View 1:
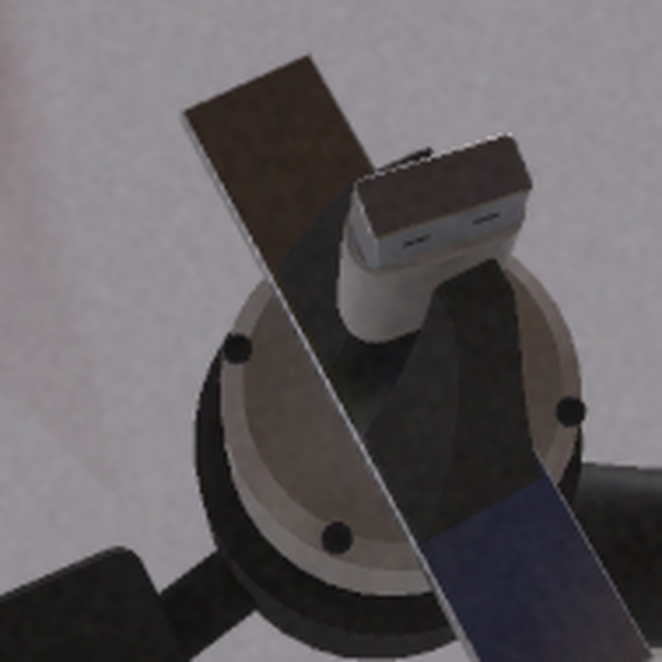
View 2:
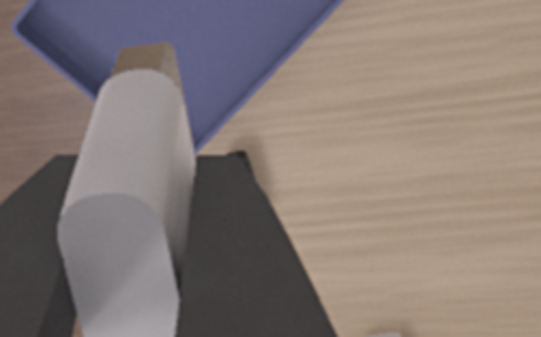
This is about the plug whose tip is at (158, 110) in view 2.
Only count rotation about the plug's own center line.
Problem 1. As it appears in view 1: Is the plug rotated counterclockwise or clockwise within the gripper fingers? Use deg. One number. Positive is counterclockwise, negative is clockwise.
-9
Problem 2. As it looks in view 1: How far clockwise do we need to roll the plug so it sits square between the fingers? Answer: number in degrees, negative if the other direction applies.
-9
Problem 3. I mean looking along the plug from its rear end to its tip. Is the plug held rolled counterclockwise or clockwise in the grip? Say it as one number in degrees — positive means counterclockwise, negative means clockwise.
9
